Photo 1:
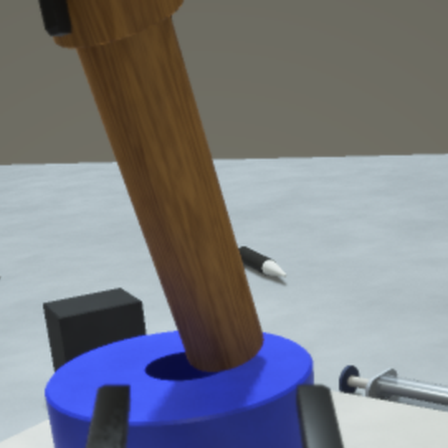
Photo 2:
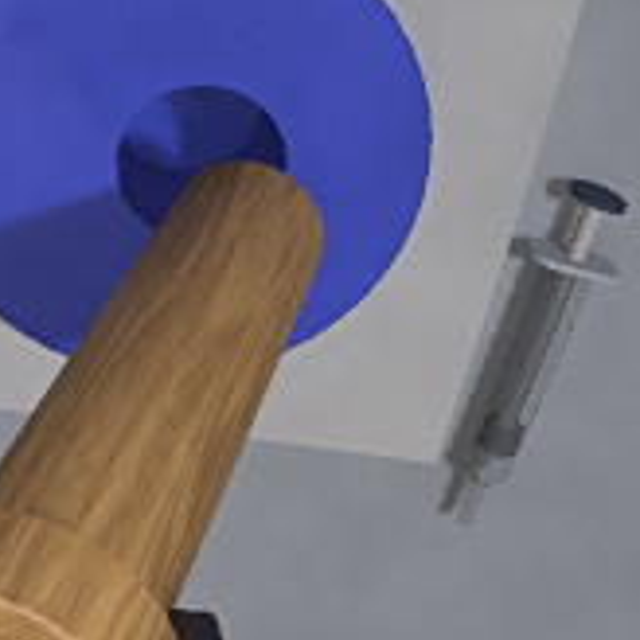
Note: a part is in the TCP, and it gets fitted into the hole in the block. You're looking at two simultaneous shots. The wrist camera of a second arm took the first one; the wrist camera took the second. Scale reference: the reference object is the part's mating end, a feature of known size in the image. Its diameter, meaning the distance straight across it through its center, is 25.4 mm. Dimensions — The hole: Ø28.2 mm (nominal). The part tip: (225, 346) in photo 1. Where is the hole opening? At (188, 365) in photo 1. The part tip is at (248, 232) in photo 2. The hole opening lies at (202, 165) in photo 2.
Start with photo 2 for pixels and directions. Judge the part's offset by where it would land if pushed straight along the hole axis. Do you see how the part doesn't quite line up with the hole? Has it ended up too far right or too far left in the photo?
It's ended up too far right.
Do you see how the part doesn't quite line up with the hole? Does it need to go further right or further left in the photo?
It needs to go further left.
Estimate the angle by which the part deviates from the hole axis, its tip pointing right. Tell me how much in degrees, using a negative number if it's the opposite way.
18.5
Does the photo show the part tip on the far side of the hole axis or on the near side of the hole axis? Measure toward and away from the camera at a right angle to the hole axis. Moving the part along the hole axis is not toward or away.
Far side
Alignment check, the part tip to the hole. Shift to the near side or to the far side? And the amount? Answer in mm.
Near side, 11.7 mm
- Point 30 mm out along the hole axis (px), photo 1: (177, 273)
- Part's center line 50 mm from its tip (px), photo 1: (180, 209)
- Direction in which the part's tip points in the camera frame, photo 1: [0.27, 0.76, 0.60]
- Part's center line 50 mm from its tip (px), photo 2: (167, 382)
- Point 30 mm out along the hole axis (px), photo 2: (221, 245)
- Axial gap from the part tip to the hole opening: 4.6 mm
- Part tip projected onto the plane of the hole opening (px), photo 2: (245, 220)
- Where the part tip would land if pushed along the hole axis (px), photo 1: (226, 360)
